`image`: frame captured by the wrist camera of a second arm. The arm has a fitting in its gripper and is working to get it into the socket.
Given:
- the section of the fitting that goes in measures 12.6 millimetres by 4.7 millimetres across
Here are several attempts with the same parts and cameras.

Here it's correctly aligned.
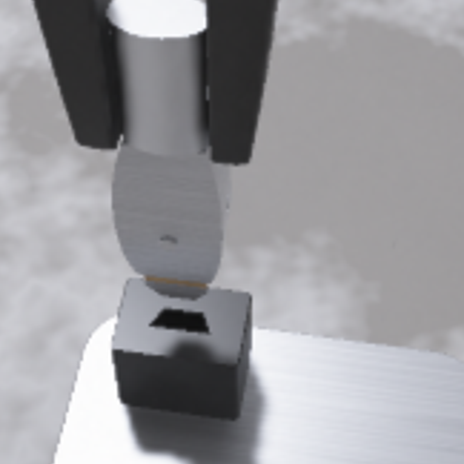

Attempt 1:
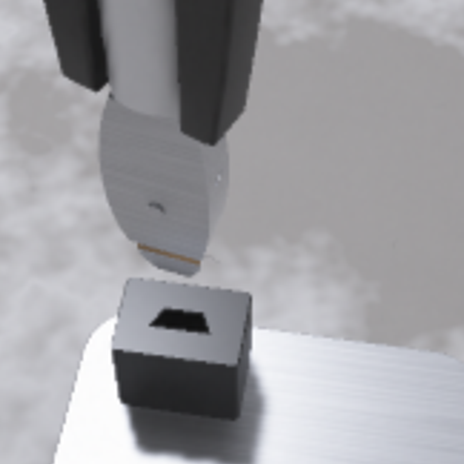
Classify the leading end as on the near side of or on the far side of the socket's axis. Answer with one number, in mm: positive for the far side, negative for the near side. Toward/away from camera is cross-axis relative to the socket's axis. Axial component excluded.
-2
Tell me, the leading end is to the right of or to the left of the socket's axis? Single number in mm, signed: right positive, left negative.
0
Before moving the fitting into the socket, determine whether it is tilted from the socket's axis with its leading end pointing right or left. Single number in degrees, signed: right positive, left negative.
1
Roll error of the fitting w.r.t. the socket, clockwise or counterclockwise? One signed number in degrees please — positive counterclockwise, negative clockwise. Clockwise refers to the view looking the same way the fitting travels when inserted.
-11
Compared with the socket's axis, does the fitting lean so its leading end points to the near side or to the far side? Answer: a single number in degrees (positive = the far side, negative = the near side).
-1
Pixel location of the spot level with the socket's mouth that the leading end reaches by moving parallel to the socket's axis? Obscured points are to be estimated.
(180,326)

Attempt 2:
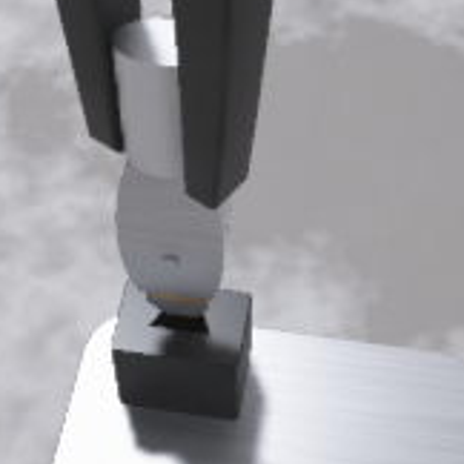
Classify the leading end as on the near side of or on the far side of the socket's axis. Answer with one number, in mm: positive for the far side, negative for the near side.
0
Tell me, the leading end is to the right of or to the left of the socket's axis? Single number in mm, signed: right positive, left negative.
0
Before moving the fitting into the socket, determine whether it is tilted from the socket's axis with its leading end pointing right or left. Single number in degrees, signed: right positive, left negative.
0
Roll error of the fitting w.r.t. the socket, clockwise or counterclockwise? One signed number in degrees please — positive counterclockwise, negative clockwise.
0
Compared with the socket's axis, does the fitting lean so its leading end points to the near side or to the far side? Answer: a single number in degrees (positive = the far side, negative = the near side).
0
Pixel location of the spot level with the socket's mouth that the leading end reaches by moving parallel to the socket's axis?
(181,320)

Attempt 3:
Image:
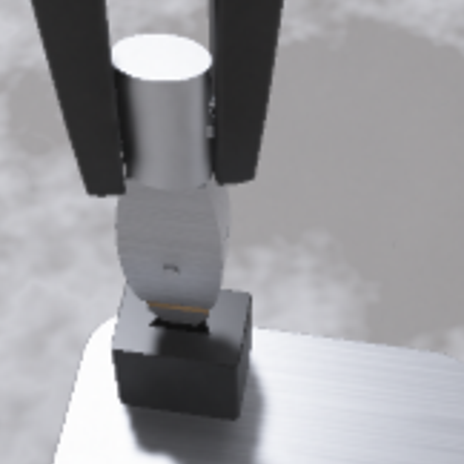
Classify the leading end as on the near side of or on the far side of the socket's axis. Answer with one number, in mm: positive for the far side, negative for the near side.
0
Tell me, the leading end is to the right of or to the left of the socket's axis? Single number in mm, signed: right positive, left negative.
0
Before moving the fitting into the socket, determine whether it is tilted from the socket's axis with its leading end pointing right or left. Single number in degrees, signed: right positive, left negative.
0
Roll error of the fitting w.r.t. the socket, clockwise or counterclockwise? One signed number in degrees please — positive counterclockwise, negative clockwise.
0
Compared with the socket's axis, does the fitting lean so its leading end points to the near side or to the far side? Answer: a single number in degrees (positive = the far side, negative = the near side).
0
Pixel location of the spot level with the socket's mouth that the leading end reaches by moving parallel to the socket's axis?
(181,320)
